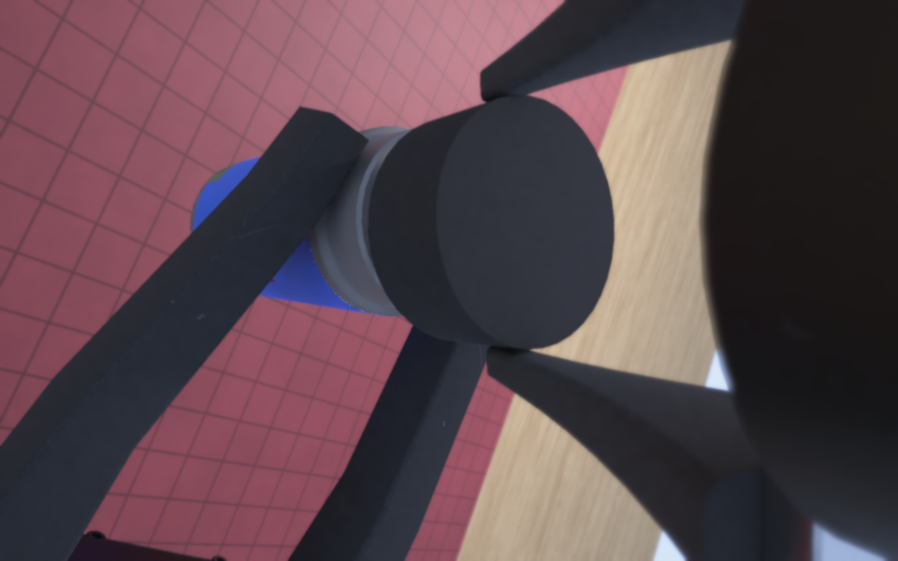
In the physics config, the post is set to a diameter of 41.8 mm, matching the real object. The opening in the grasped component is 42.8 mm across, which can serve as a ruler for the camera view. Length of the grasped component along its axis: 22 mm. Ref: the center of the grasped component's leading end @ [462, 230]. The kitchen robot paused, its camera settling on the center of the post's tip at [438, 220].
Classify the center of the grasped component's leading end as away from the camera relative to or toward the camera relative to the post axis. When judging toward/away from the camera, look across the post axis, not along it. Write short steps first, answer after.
Leading end at [462, 230], post at [438, 220]
Gap along the axis ≈ 9.5 mm
Pushed straight on, it lands at [434, 231]
Its miss has a component of 4.0 px toward the camera
Scale that way ≈ 3.51 px/mm
Offset = 4.0 / 3.51 = 1.1 mm
Answer: Toward
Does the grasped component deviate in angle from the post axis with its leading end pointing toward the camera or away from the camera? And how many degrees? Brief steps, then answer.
Leading end at [462, 230]
20 mm back along its center line: [530, 223]
If it were straight, that would be at [530, 229]
The difference has a component of 0.1 px toward the camera
At about 3.7 px/mm, that's 0.1 / 3.7 = 0.0 mm
Its tail end leans asin(0.0 / 20) = 0° that way
Answer: 0°
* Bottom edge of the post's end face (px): [441, 308]
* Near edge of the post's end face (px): [361, 222]
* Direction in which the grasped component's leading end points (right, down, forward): [-0.63, 0.00, 0.78]
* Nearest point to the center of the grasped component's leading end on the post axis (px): [465, 219]
